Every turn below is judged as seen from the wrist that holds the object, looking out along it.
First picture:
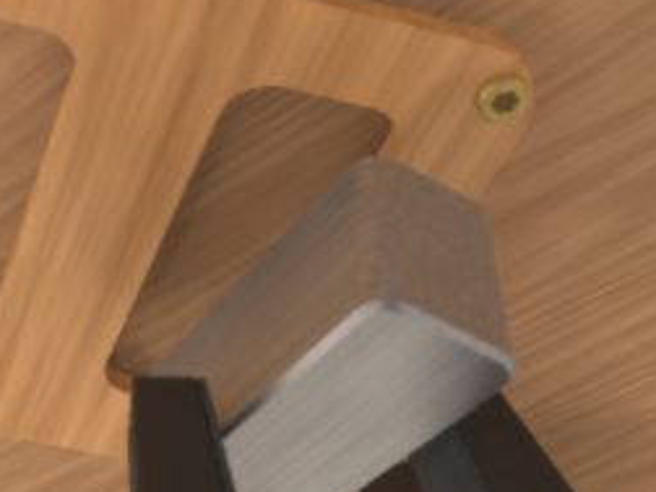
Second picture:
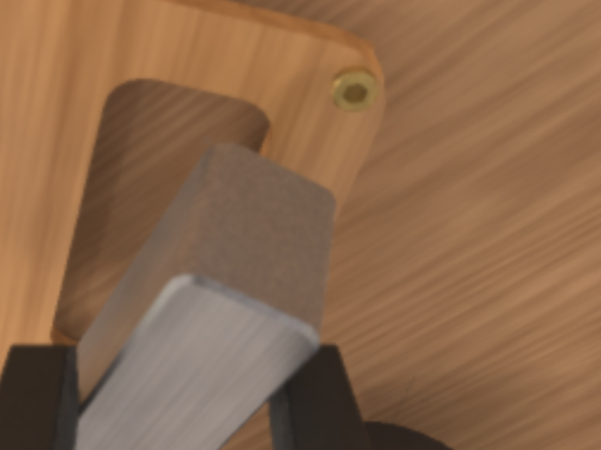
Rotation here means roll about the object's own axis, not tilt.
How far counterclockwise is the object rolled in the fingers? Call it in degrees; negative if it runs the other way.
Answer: -24.6
